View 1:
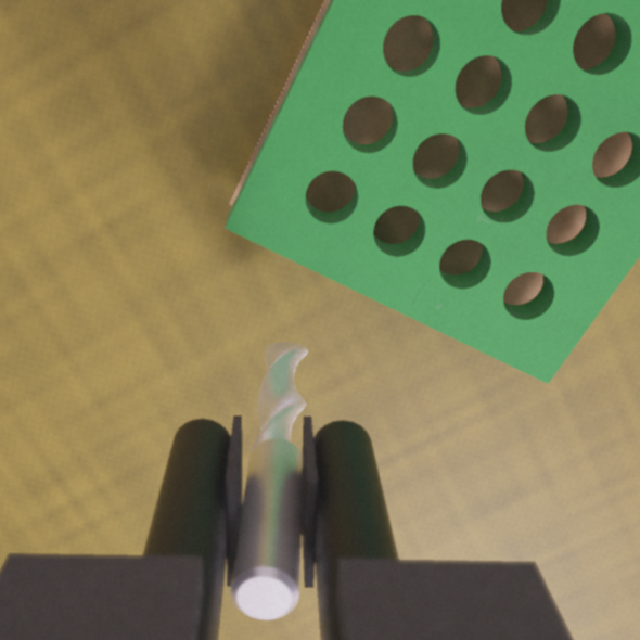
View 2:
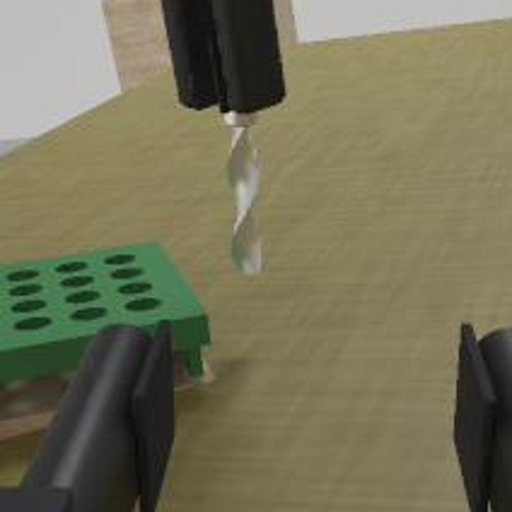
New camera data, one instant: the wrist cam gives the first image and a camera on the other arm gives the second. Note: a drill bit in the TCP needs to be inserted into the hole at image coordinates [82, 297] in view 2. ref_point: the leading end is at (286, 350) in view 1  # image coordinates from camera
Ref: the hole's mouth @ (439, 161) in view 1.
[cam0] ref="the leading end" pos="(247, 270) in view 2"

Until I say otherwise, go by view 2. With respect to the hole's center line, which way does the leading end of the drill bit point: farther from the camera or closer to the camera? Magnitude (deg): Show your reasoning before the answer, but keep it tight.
If it were straight, the drill bit would be seen about 72° from end-on
It's seen about 71° from end-on
Its back end leans 72 - 71 = 1° closer to the camera, so its leading end points farther from the camera
=> Farther, 1°
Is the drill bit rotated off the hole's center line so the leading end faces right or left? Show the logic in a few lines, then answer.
Leading end at (247, 270)
30 mm back along its center line: (242, 155)
If it were straight, that would be at (236, 156)
The difference has a component of 6.1 px right
At about 4.04 px/mm, that's 6.1 / 4.04 = 1.5 mm
Its back end leans asin(1.5 / 30) = 3° that way, so its leading end points left
=> Left
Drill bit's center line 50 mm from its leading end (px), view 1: (272, 507)
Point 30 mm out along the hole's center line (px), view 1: (473, 206)
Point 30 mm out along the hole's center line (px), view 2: (64, 182)
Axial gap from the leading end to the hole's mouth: 2.4 mm
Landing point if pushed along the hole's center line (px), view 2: (248, 279)
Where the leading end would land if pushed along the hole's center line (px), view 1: (286, 345)
